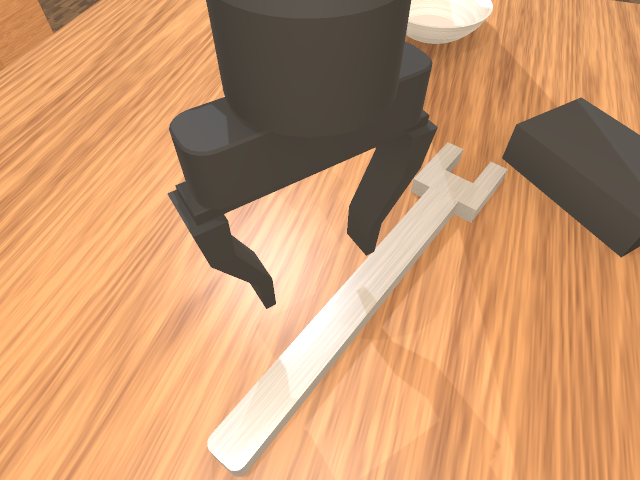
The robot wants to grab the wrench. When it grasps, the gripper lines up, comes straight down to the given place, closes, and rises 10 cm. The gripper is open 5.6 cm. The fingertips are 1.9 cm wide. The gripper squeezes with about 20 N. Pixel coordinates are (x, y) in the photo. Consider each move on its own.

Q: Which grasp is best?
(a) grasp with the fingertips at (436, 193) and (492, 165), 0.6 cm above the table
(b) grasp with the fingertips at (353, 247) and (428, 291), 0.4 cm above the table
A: (b)
